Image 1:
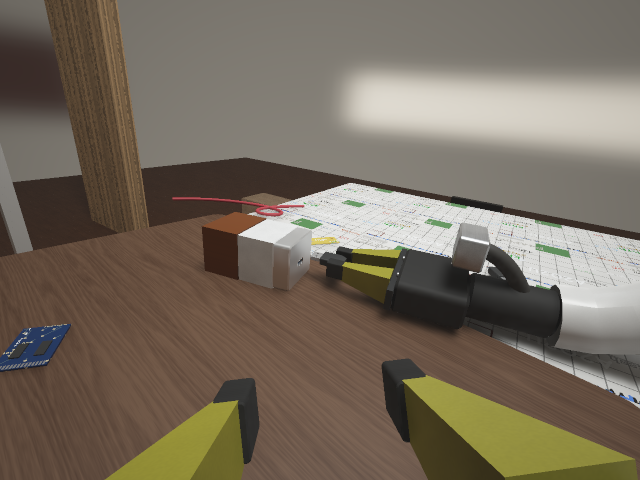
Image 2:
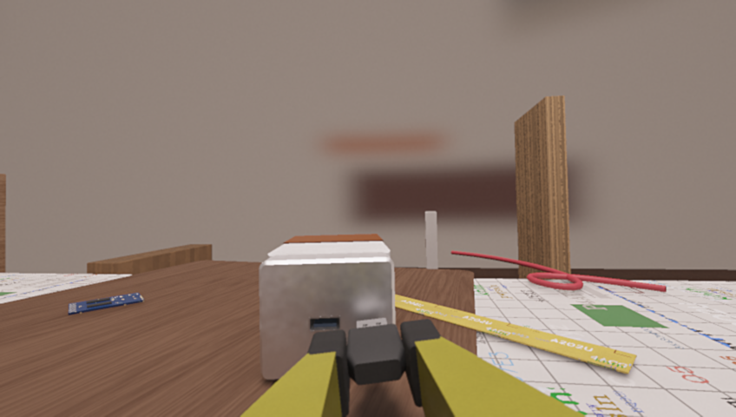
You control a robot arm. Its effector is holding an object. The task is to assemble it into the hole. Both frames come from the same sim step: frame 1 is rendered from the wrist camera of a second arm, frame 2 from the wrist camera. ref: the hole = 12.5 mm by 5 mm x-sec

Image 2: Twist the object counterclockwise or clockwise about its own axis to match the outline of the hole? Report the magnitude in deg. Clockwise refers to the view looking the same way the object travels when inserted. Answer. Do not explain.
5.0 degrees clockwise
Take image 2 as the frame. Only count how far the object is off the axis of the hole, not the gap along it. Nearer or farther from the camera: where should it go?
farther
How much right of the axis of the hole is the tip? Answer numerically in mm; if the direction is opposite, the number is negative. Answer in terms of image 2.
19.3
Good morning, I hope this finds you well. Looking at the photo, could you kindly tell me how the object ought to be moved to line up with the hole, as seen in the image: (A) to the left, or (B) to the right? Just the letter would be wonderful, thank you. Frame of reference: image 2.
A
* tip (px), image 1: (312, 255)
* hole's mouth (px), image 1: (300, 261)
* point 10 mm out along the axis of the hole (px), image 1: (309, 263)
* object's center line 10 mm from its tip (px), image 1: (320, 257)
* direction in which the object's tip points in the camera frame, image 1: [-0.92, -0.22, 0.33]
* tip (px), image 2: (371, 324)
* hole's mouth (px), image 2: (324, 323)
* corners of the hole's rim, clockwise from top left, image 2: (309, 318), (339, 317), (339, 329), (310, 330)
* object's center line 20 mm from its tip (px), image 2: (374, 346)
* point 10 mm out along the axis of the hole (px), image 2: (322, 333)
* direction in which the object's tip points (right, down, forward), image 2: [-0.04, 0.02, 1.00]
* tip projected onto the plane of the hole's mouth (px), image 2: (370, 319)
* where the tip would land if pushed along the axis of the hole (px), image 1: (307, 254)
